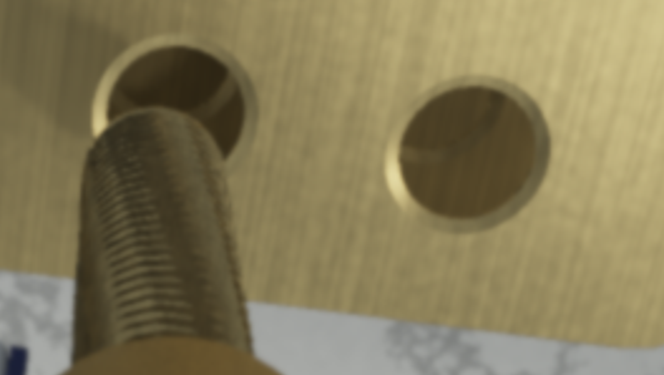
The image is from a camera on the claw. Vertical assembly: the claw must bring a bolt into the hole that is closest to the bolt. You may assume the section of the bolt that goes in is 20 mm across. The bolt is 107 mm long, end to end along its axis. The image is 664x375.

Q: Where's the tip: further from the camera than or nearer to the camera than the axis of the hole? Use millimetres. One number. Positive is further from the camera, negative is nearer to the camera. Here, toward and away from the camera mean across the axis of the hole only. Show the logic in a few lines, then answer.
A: Tip at [153, 174], hole at [175, 117]
Gap along the axis ≈ 25.0 mm
Pushed straight in, it lands at [150, 121]
Its miss has a component of 1.7 px further from the camera
Scale that way ≈ 6.52 px/mm
Offset = 1.7 / 6.52 = 0.3 mm
=> 0.3

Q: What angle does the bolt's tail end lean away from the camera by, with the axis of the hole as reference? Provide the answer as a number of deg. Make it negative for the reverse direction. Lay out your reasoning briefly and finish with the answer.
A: Tip at [153, 174]
50 mm back along its center line: [160, 316]
If it were straight, that would be at [160, 316]
The difference has a component of 0.0 px nearer to the camera
At about 8.19 px/mm, that's 0.0 / 8.19 = 0.0 mm
Its tail end leans asin(0.0 / 50) = 0° that way
=> 0
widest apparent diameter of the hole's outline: 140 px
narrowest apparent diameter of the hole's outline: 136 px
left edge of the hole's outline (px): [106, 123]
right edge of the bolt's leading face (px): [218, 169]
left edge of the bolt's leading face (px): [88, 179]
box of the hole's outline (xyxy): [105, 47, 245, 184]
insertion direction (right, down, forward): [0.00, -0.49, 0.87]
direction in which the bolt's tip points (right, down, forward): [0.00, -0.49, 0.87]
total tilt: 0 degrees
